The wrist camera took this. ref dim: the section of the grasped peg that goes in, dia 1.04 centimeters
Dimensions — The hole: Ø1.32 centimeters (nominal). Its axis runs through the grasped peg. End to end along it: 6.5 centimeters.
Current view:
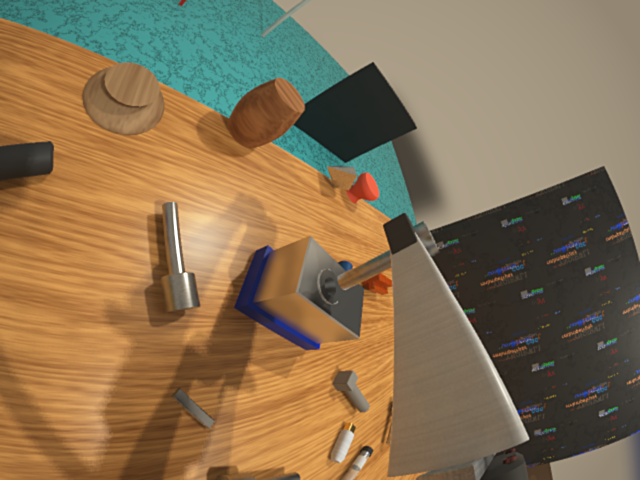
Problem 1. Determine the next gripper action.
Swing the grasped peg's back end 10° down in the image and 8° towards the camera, pivoting on its tip. Then push it straight in.
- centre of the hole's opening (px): [330, 286]
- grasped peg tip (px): [341, 282]
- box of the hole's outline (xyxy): [324, 276, 336, 295]
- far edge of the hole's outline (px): [335, 285]
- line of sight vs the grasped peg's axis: 67°
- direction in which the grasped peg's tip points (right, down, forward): [-0.80, 0.46, 0.38]
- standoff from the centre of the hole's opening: 10 mm
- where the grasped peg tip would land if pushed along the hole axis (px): [329, 286]
